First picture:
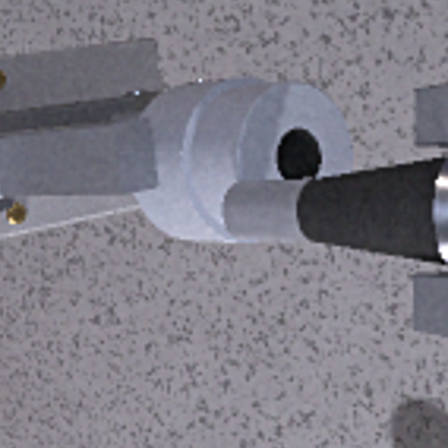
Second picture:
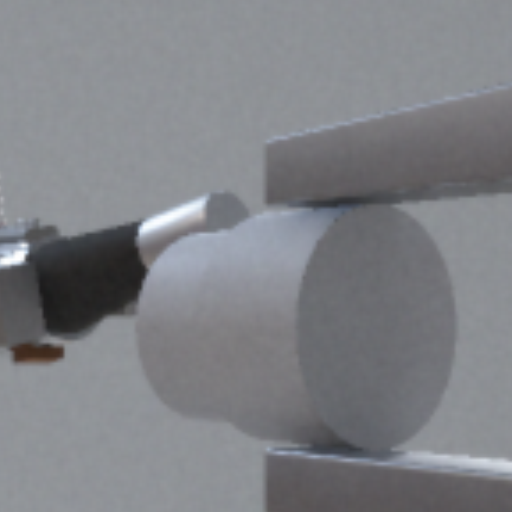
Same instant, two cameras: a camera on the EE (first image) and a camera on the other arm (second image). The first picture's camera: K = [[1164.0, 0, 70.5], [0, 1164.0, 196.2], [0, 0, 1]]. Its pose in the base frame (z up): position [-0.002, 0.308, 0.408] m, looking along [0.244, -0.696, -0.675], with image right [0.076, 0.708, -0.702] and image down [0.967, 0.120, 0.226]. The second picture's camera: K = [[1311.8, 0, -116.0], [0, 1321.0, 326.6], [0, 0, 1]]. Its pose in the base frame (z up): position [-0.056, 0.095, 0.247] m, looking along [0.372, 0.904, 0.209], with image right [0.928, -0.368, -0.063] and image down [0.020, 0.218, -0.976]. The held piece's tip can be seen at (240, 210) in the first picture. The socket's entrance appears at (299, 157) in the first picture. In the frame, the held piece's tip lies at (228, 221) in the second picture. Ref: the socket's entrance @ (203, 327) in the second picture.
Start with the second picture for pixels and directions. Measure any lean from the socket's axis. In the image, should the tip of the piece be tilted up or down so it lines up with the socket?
down
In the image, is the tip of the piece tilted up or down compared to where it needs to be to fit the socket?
up
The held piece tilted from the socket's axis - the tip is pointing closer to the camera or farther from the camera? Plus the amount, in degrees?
Closer, 1°
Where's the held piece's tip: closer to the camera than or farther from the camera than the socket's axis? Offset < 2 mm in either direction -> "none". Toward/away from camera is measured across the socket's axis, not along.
Farther
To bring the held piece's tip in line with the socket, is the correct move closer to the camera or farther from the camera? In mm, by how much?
Closer, 5.8 mm
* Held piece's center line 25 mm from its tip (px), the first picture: (410, 210)
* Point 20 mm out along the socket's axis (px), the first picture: (410, 153)
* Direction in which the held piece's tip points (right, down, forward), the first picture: [-0.69, 0.01, 0.72]
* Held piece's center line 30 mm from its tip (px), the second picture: (73, 283)
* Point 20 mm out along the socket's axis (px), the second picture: (88, 327)
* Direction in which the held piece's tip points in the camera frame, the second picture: [0.49, -0.21, -0.85]
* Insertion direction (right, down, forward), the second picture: [0.52, 0.00, -0.85]
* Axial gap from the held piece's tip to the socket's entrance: 1.0 mm
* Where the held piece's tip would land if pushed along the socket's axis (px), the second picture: (234, 221)
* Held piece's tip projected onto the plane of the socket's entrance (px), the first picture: (235, 210)
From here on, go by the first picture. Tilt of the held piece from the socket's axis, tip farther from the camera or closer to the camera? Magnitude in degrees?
Closer, 12°
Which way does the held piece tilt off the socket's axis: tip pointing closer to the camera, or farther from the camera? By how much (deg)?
Closer, 12°
